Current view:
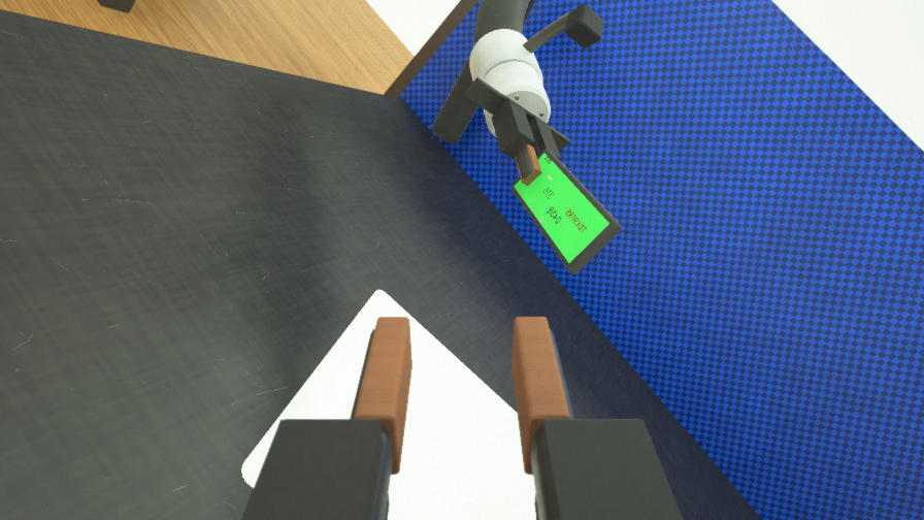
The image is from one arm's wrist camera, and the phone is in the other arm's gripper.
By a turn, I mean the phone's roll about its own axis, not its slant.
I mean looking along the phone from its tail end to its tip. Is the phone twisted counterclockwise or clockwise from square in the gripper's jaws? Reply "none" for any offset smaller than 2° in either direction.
counterclockwise
